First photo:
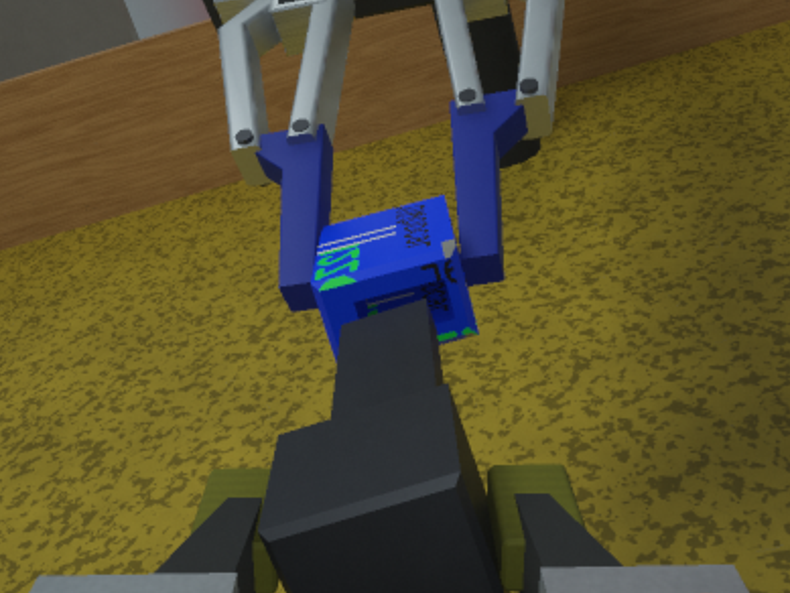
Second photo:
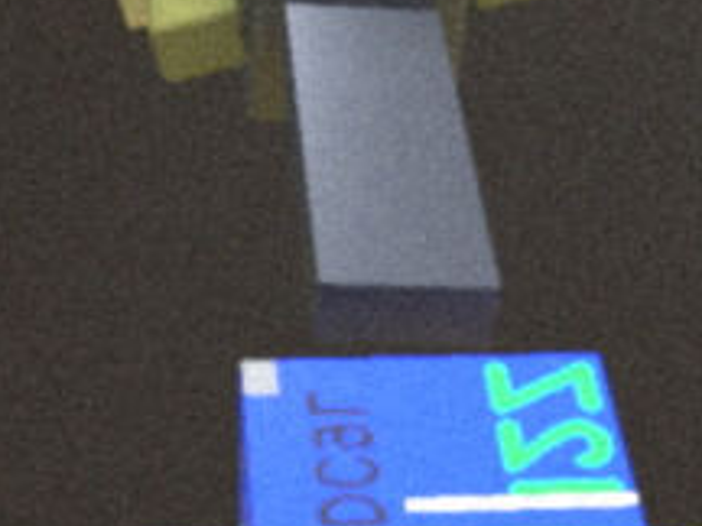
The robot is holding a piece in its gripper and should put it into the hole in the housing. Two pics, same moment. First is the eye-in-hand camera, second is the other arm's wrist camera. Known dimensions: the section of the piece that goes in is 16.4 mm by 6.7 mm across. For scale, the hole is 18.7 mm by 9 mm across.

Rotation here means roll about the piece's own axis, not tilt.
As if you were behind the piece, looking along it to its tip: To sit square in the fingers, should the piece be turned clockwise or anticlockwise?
Clockwise
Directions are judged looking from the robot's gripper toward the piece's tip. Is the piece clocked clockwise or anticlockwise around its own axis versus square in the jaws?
Anticlockwise
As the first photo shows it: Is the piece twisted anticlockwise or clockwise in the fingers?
Anticlockwise
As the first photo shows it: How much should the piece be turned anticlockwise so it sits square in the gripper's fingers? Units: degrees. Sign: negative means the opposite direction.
-18
